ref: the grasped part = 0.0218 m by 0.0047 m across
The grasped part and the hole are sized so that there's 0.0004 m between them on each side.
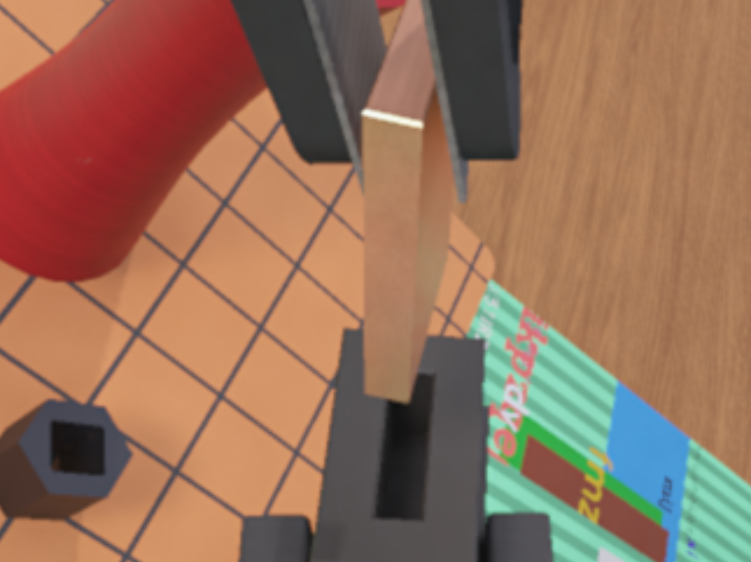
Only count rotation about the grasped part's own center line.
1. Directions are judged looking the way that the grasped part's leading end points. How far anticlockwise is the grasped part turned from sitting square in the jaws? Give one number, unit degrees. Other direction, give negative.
-7
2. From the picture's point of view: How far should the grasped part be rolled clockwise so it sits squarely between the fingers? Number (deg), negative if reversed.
-7
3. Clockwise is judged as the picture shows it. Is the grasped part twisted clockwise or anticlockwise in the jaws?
clockwise
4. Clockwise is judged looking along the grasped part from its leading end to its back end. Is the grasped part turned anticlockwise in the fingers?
yes
